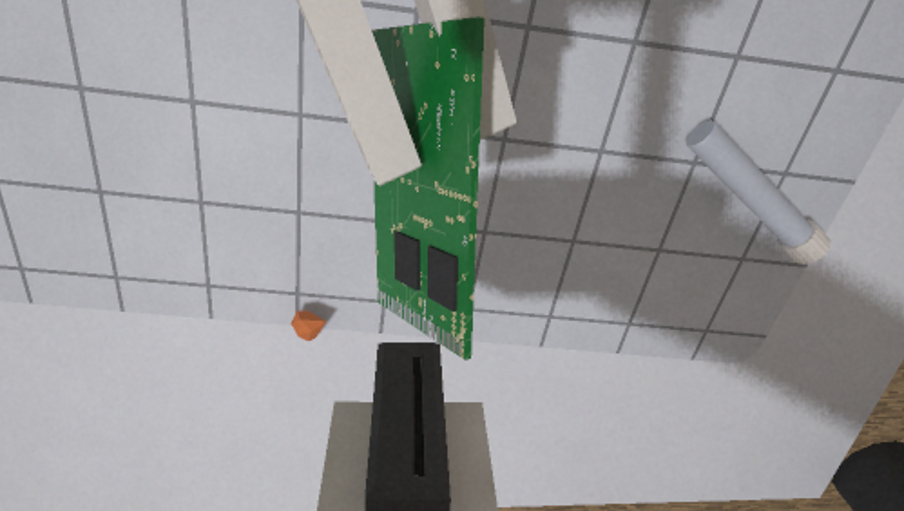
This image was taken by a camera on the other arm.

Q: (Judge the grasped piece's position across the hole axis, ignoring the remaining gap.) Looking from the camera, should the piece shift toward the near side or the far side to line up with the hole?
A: Near side

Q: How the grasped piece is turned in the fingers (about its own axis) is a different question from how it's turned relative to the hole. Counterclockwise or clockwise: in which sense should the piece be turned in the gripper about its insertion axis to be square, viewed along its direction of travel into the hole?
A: Clockwise

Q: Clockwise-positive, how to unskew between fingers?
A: +21°

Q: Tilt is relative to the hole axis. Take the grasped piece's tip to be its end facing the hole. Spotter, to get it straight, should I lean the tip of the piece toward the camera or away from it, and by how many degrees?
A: Away from the camera, 10°

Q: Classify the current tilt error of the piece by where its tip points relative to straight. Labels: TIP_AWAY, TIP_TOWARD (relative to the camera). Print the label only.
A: TIP_TOWARD

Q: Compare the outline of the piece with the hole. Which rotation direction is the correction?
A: Clockwise
